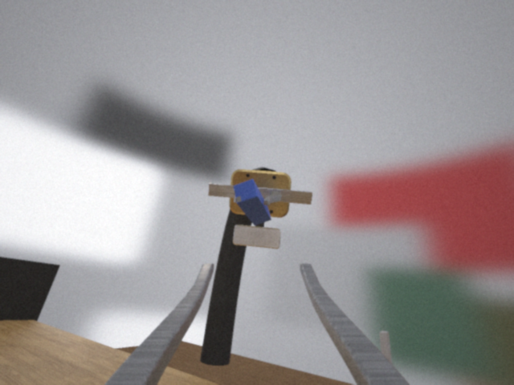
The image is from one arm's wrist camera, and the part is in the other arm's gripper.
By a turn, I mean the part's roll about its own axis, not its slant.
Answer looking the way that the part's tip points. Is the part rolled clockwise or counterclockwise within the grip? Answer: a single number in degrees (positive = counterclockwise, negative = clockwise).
-20
